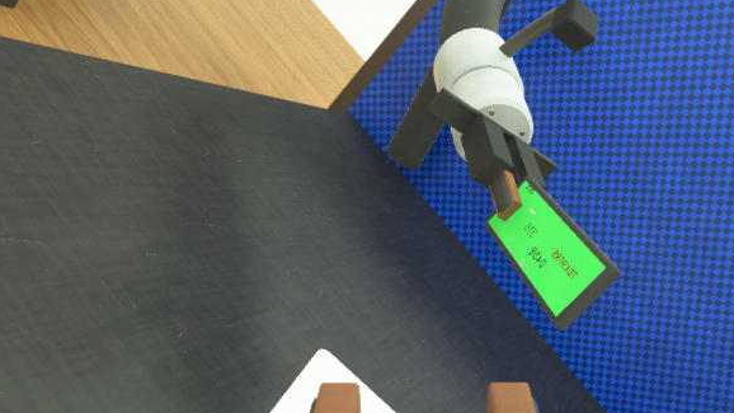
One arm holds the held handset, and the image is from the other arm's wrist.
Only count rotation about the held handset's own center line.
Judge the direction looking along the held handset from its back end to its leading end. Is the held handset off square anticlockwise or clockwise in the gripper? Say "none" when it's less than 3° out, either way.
anticlockwise
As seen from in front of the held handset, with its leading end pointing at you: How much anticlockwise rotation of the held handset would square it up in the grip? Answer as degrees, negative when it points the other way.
7
